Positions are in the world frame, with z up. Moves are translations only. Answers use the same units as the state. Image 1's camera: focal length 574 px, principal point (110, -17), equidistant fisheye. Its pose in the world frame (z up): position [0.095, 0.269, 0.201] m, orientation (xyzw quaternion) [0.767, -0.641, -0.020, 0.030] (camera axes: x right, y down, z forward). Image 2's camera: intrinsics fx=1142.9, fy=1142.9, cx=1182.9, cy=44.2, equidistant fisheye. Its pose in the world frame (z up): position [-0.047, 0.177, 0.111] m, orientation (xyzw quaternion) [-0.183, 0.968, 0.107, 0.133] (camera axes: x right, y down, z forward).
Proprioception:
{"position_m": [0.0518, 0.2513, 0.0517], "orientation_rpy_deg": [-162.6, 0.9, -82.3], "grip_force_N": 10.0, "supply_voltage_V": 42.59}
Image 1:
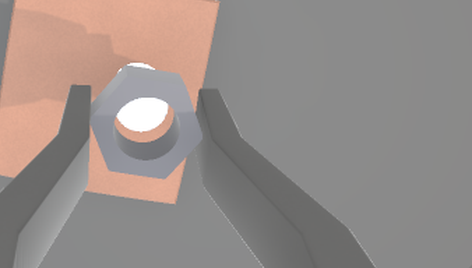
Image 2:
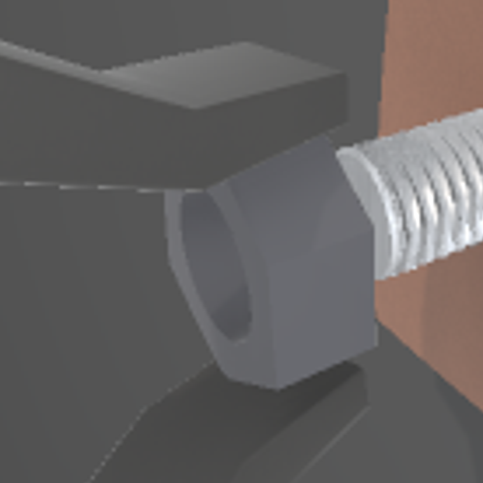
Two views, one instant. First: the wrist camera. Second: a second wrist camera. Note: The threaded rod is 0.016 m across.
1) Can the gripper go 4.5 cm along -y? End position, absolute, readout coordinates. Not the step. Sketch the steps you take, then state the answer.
Now at [0.0518, 0.2513, 0.0517]
Move by [0.0000, -0.0450, 0.0000]
x: 0.0518 + 0.0000 = 0.0518
y: 0.2513 - 0.0450 = 0.2063
z: 0.0517 + 0.0000 = 0.0517
So: [0.0518, 0.2063, 0.0517]

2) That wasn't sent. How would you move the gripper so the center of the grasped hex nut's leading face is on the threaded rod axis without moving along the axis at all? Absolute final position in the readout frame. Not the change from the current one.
[0.0519, 0.2514, 0.0517]
